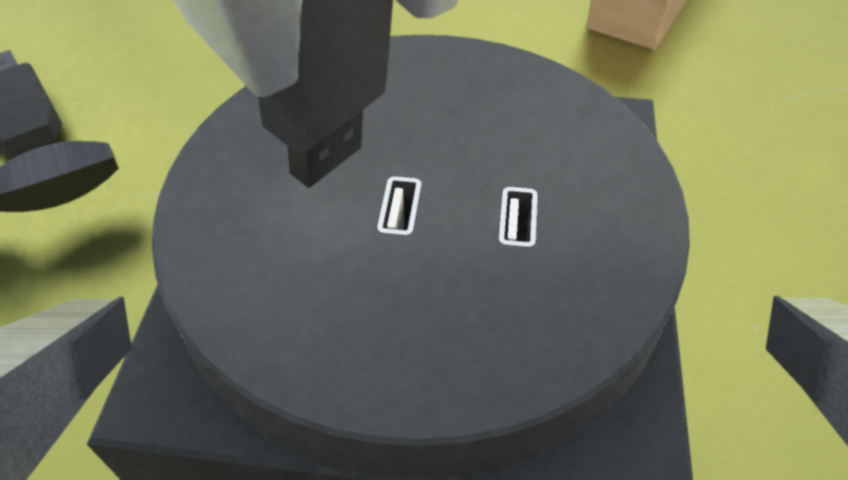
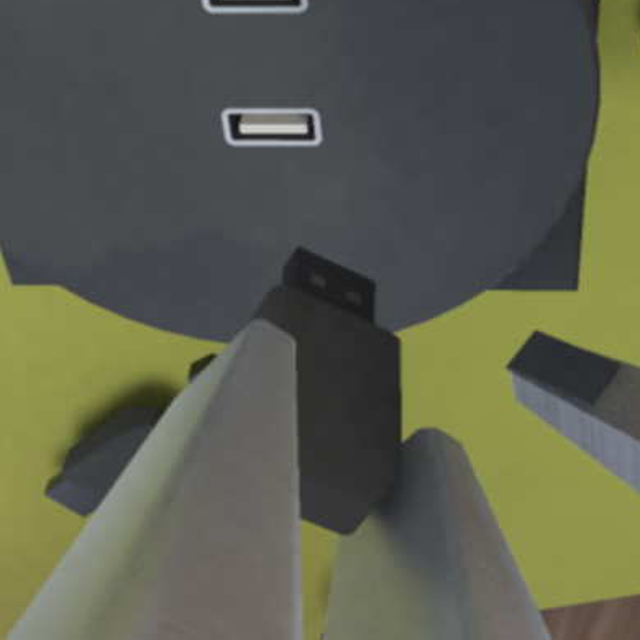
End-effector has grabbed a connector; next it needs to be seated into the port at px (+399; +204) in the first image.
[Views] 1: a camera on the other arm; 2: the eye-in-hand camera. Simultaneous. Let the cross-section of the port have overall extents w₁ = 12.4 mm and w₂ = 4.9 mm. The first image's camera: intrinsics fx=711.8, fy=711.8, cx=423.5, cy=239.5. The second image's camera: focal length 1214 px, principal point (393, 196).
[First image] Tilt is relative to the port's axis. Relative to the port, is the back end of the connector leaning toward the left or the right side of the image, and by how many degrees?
Toward the right side, 6 degrees
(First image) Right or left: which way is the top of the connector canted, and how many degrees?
Right, 6 degrees
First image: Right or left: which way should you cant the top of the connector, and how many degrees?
Left, 6 degrees
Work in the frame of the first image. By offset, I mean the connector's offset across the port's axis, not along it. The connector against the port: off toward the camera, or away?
toward the camera
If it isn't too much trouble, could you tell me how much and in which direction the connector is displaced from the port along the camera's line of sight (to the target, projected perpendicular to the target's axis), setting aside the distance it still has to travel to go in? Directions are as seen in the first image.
6.8 mm toward the camera
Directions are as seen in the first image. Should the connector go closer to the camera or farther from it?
Farther
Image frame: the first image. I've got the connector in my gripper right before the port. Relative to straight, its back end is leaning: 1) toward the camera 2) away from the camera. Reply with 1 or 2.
1
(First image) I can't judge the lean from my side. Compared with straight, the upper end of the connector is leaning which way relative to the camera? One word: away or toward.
toward
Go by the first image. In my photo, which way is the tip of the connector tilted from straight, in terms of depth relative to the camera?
Away from the camera
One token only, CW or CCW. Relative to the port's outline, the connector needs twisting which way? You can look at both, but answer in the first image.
CCW
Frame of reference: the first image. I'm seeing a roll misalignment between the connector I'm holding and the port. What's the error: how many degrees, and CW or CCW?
33° CW
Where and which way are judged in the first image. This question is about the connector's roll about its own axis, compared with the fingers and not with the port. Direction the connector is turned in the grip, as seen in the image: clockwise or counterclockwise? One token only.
counterclockwise
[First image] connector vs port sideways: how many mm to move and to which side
11.8 mm, right
